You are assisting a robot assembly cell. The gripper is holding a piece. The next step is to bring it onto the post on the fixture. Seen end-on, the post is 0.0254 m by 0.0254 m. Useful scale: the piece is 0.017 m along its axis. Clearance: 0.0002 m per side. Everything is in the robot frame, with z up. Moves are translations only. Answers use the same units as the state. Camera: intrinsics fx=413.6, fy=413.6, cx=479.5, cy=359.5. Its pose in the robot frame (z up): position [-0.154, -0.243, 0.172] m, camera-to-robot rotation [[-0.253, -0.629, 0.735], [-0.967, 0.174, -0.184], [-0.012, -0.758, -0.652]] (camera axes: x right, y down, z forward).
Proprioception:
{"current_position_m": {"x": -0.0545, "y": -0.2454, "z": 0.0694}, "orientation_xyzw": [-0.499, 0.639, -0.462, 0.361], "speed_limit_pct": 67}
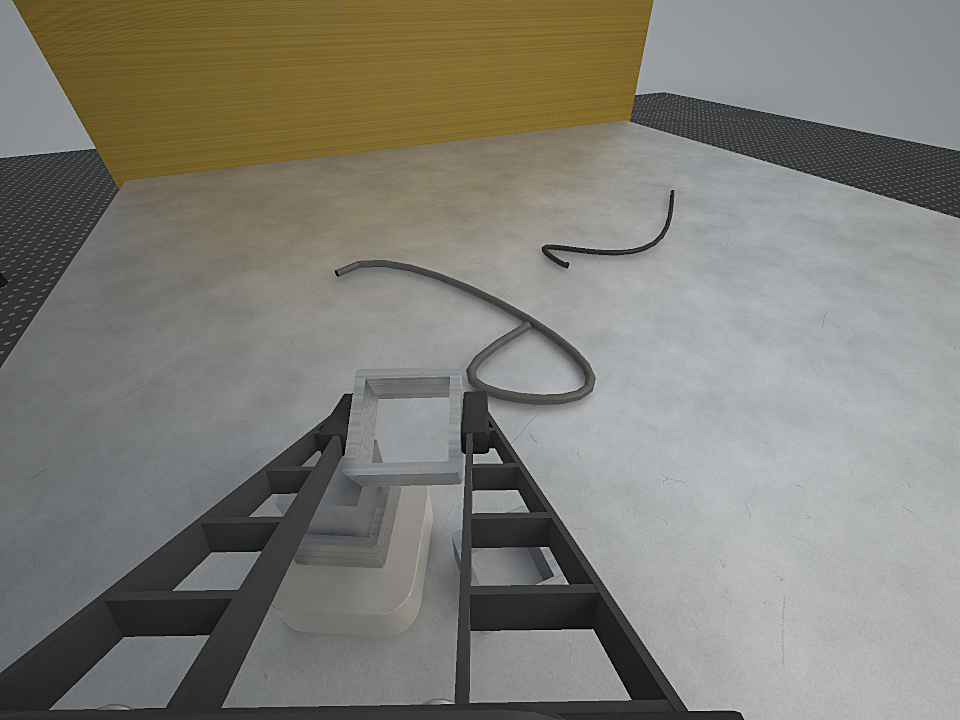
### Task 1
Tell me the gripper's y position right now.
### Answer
-0.2454 m
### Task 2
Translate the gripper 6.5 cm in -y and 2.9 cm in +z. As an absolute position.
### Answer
{"x": -0.0545, "y": -0.3104, "z": 0.0984}
